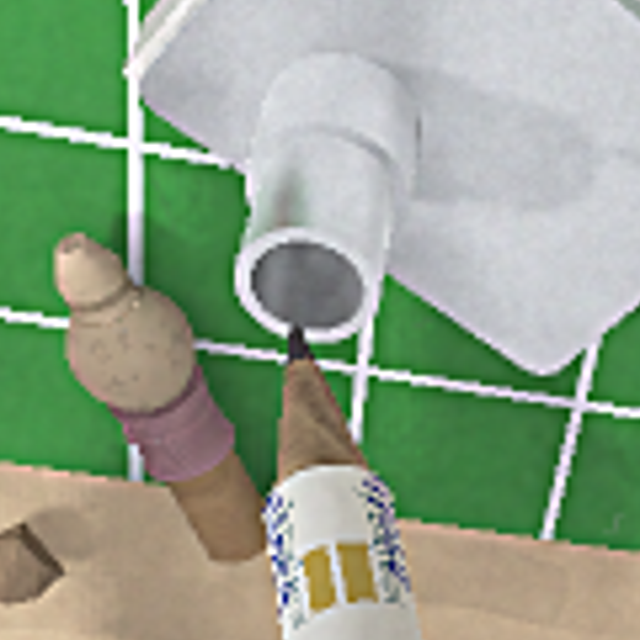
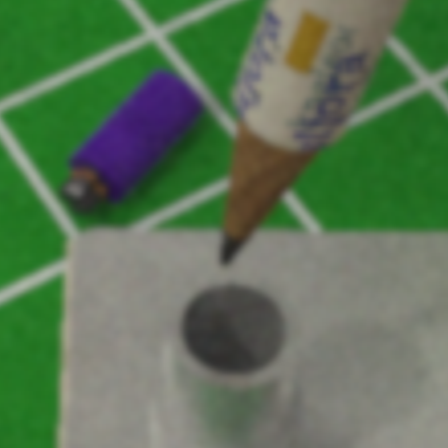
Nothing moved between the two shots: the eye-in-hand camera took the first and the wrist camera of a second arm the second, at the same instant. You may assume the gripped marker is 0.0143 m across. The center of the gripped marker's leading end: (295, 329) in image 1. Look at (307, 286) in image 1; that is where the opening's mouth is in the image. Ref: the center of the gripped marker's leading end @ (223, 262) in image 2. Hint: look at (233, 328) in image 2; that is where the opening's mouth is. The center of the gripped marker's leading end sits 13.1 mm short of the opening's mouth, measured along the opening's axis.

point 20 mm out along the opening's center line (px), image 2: (240, 253)
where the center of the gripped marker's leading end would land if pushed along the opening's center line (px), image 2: (220, 311)
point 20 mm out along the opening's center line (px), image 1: (286, 385)
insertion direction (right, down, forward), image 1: [-0.02, -0.73, 0.69]
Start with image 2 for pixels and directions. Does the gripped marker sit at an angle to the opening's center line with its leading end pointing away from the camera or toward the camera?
toward
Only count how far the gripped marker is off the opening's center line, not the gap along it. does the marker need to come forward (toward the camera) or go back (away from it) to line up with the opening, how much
forward, 2.6 mm
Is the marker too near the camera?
No
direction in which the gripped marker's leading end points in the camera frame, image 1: [-0.27, -0.75, 0.61]
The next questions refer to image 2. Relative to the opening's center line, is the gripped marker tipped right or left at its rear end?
right
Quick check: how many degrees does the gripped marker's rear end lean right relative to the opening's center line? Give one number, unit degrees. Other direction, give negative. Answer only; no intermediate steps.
12
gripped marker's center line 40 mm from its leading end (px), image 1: (339, 566)
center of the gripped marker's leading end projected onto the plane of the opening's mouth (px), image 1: (308, 266)
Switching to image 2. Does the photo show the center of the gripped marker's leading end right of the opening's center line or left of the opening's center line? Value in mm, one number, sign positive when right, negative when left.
-2.1
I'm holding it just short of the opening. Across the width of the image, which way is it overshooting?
To the left.
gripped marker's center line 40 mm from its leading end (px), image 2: (312, 54)
